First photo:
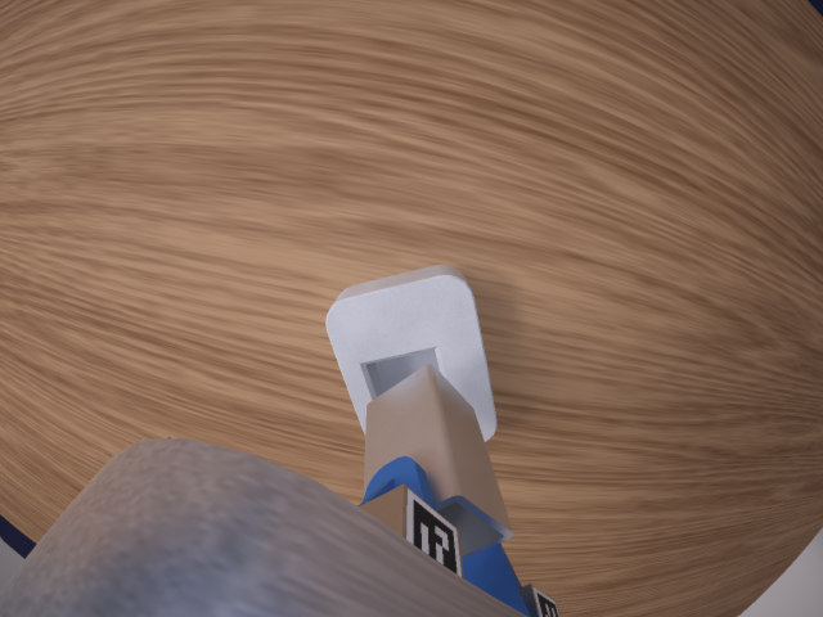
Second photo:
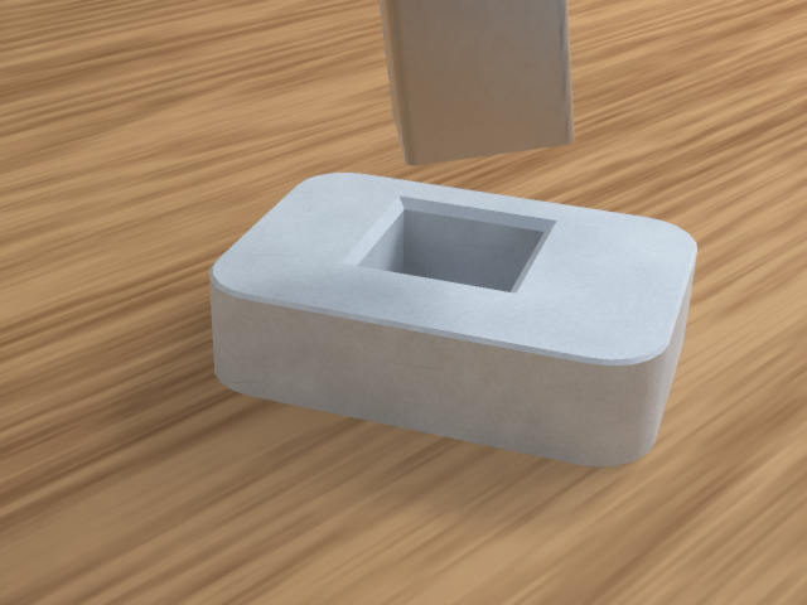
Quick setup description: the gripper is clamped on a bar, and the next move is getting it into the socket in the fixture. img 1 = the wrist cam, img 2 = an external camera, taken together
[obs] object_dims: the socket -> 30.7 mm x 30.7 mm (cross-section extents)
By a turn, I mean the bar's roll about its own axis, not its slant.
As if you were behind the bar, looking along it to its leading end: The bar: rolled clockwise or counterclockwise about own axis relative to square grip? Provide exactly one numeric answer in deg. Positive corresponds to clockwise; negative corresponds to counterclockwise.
0.0
